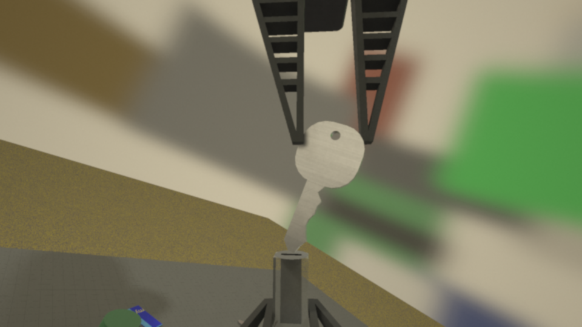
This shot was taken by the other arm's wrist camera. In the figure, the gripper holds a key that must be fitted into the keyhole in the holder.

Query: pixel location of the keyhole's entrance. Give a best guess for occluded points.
[291, 254]

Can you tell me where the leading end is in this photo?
[291, 251]

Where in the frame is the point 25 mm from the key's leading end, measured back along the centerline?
[314, 191]

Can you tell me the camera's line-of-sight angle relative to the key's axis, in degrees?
77

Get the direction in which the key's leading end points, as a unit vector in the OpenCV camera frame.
[-0.37, 0.92, -0.09]

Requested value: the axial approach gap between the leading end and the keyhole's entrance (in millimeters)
4.6

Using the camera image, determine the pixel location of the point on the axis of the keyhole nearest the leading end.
[291, 243]

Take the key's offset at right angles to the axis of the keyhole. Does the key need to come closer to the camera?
No.

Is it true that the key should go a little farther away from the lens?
Yes

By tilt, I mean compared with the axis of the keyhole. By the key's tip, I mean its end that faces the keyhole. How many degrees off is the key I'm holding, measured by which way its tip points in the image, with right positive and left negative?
-21°

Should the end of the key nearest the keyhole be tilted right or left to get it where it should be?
right

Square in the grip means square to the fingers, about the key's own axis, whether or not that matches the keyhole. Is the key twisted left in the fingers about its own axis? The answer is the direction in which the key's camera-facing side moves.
yes

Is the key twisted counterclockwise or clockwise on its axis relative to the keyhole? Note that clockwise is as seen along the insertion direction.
clockwise

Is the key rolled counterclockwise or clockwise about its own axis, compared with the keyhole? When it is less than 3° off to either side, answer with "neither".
clockwise
